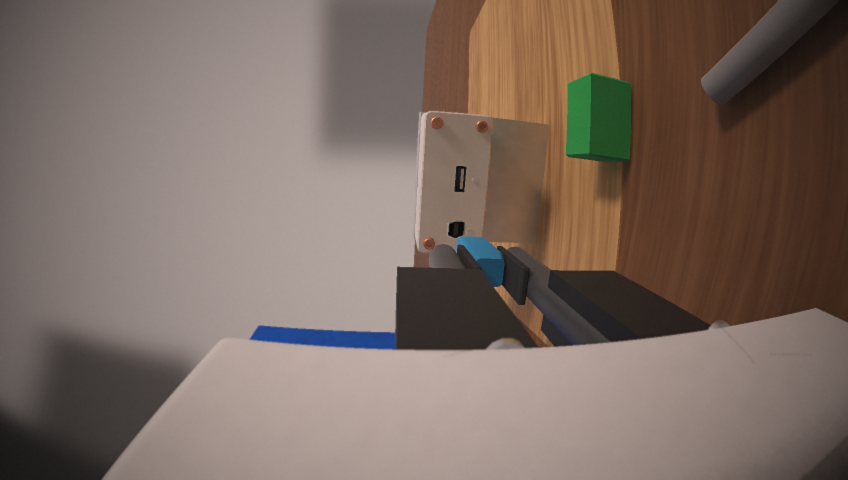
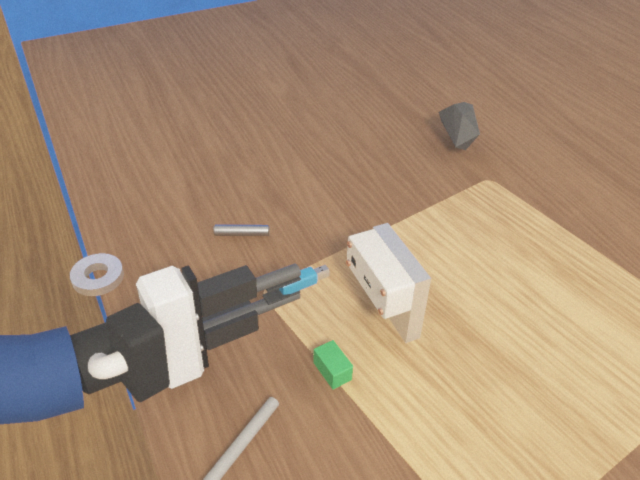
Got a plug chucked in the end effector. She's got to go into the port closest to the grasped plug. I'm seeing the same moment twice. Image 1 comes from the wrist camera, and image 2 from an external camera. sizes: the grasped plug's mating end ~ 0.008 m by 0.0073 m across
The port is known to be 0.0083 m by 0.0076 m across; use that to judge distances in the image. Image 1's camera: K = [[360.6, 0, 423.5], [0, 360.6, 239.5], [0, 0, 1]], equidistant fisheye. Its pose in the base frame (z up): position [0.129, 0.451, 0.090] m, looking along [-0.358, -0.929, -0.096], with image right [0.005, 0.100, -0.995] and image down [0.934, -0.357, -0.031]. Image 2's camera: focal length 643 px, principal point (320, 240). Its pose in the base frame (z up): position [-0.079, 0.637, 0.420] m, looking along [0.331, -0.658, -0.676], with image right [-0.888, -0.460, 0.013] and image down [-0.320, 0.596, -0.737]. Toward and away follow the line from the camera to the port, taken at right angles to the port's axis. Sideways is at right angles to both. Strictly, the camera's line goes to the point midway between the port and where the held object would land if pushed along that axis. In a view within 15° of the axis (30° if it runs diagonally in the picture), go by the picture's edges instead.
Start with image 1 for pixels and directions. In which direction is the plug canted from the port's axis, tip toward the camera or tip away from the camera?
away
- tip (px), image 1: (465, 244)
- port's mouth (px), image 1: (456, 229)
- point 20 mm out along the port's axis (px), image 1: (463, 242)
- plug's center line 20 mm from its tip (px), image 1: (475, 255)
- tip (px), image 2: (327, 269)
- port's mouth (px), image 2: (353, 261)
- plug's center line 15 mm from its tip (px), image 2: (310, 276)
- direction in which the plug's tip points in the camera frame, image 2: [0.87, -0.31, 0.39]
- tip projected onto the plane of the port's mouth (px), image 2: (353, 261)
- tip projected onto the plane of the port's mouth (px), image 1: (456, 228)
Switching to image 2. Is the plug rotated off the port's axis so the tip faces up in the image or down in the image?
up
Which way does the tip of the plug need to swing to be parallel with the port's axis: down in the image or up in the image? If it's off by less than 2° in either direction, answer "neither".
down
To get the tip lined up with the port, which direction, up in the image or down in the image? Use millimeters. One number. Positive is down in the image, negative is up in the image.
-0.4
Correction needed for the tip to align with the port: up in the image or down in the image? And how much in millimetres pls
0.4 mm up
